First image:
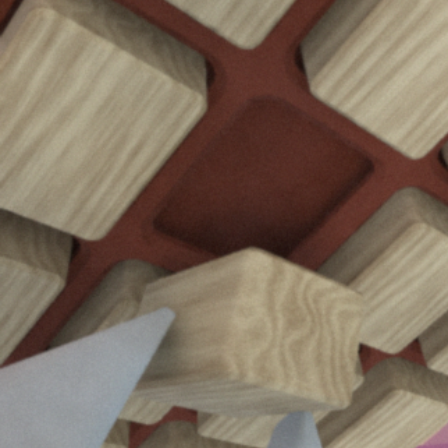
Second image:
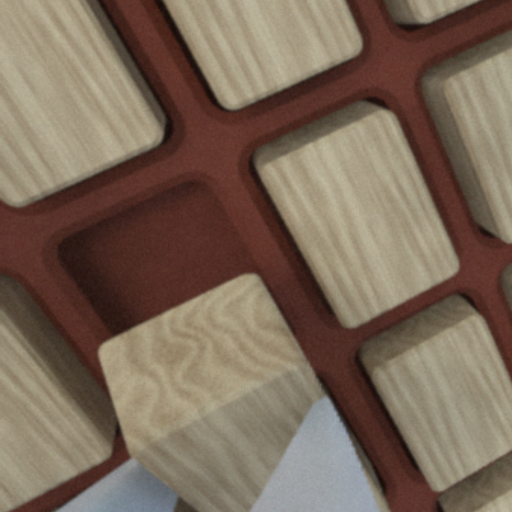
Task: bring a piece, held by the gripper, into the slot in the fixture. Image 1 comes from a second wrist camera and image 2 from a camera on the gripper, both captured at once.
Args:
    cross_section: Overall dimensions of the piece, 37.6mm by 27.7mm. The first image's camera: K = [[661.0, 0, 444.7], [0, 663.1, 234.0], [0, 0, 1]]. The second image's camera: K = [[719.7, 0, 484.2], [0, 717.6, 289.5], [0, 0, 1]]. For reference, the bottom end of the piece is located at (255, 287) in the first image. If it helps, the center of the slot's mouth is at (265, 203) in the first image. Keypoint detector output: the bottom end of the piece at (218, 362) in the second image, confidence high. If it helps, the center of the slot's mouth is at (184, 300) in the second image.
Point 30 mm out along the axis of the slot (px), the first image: (279, 312)
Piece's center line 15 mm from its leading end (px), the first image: (239, 362)
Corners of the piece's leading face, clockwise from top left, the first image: (149, 282), (253, 246), (364, 293), (255, 318)
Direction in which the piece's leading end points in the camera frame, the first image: [0.08, -0.91, 0.42]
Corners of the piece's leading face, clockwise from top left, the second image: (99, 344), (249, 271), (310, 375), (192, 438)
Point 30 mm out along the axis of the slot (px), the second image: (184, 362)
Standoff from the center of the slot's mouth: 0.0162 m
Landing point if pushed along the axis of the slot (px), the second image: (215, 329)
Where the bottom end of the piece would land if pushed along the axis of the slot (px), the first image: (249, 233)

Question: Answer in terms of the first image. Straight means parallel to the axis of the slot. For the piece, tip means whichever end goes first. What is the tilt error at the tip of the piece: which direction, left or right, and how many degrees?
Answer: Right, 16°

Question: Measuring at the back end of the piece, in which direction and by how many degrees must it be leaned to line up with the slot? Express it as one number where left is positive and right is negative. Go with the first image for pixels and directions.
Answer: -16°

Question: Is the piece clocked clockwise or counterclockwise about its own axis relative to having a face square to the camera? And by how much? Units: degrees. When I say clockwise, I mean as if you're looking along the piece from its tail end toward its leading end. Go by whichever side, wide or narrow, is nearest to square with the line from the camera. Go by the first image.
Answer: 32° clockwise

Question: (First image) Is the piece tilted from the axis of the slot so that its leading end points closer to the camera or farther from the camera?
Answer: Closer

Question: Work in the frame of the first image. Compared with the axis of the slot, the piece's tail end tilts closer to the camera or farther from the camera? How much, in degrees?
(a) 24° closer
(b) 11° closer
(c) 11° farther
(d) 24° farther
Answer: d

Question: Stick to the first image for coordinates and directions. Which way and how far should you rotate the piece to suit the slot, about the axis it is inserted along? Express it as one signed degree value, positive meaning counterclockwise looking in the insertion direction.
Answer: +2°

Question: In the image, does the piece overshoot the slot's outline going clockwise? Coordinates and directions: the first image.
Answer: Yes.

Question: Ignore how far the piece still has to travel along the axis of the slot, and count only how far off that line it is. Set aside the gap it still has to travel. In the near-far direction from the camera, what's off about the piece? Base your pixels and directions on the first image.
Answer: It's too far from the camera.

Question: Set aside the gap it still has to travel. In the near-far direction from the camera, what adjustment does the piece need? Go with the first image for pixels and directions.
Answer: Move it nearer the camera.

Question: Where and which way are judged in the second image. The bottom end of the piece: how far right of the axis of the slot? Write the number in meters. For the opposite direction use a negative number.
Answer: +0.0055
